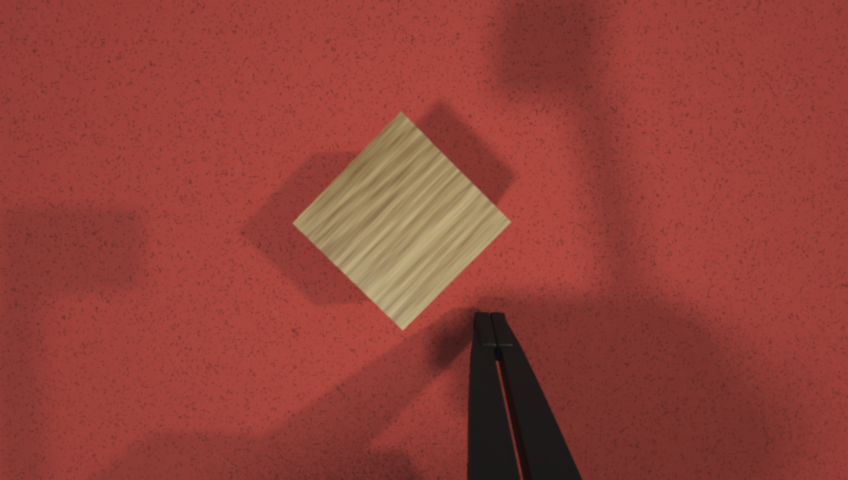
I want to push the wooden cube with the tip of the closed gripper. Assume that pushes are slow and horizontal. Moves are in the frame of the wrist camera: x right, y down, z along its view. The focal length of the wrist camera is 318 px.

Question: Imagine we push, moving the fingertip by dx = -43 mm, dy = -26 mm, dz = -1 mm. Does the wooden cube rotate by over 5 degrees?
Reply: Yes.

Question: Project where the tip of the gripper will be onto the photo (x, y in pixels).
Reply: [386, 260]

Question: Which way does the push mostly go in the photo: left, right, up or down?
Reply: left

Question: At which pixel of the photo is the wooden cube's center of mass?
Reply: [406, 223]

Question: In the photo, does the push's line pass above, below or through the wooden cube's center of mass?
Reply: Below it

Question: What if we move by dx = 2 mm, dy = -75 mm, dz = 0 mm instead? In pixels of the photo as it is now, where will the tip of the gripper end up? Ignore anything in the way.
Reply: [492, 143]

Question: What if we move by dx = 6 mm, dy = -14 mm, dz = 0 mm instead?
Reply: [503, 287]

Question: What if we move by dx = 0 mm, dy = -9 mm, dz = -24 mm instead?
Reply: [502, 310]
